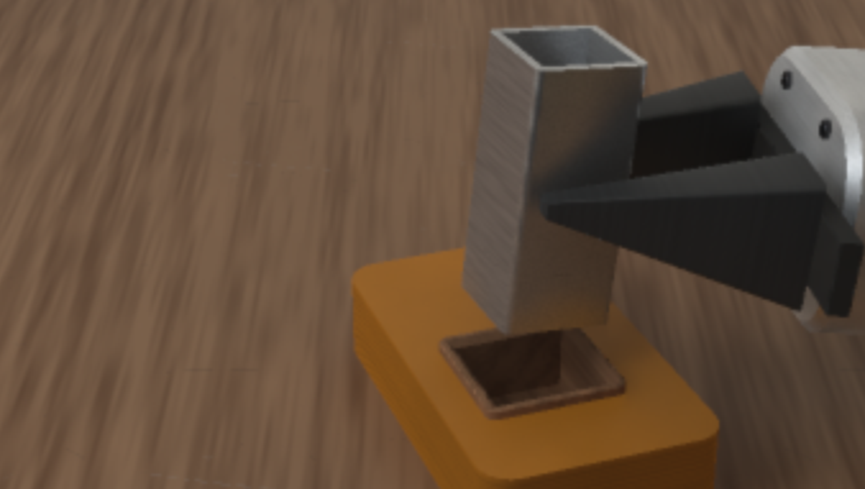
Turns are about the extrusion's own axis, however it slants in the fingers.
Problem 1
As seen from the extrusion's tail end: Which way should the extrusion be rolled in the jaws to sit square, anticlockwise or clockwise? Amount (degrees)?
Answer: 16.2° clockwise

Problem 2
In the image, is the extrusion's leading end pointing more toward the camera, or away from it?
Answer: away
